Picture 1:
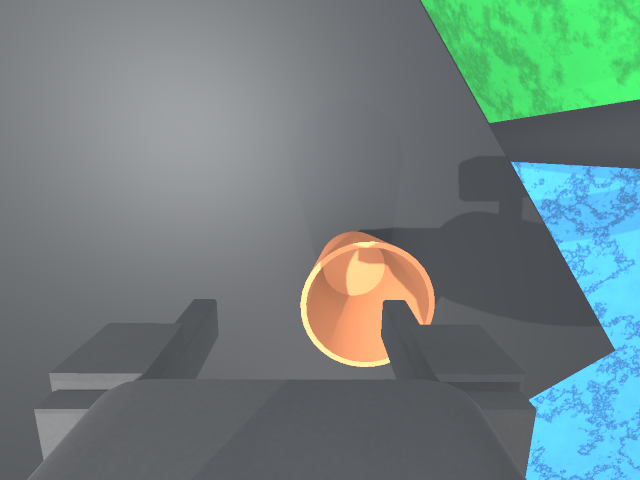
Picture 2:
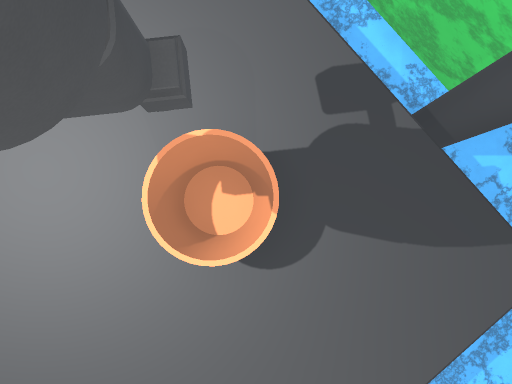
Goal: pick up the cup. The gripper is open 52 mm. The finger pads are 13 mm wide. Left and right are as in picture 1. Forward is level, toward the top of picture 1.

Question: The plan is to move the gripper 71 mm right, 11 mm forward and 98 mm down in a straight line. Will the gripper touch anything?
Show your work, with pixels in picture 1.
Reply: Path of the gripper's tip: (300, 318) to (431, 224)
Height above the table: 196 mm to 99 mm
Nothing is in the way.
Answer: No.
